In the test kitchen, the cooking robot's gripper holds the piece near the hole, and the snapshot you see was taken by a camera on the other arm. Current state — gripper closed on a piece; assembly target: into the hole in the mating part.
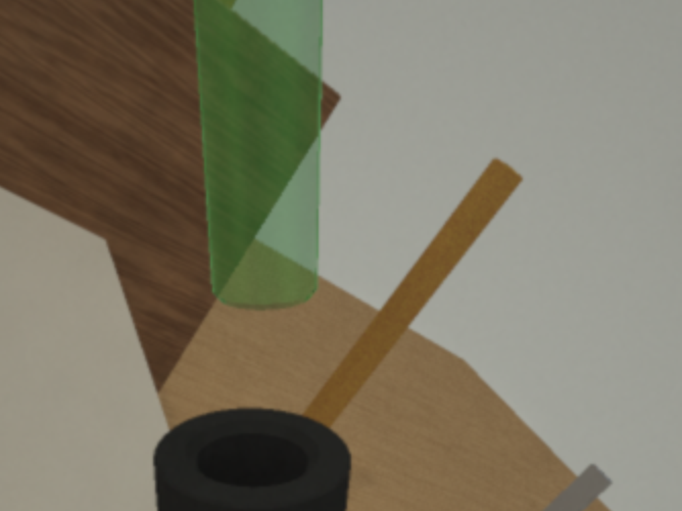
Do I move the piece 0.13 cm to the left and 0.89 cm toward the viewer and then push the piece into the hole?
No. Tilt the piece's rear end 3 degrees to the right, pivoting on its tip. Then make that move, and push it straight in.
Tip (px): (264, 294)
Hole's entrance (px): (252, 450)
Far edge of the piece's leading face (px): (264, 279)
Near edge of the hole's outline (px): (251, 480)
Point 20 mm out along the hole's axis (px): (254, 309)
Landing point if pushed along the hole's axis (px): (261, 421)
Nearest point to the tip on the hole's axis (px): (254, 316)
